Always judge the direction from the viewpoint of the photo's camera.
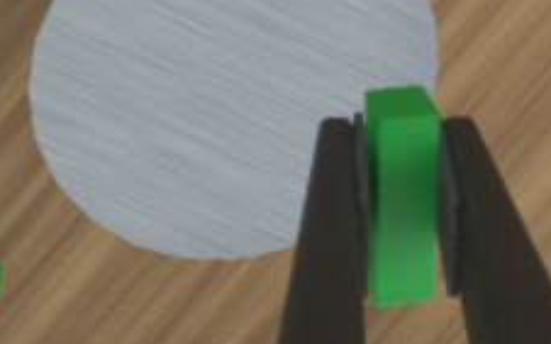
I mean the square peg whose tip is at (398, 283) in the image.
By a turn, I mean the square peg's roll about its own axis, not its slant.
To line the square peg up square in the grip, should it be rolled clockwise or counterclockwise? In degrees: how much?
clockwise, 11.5°
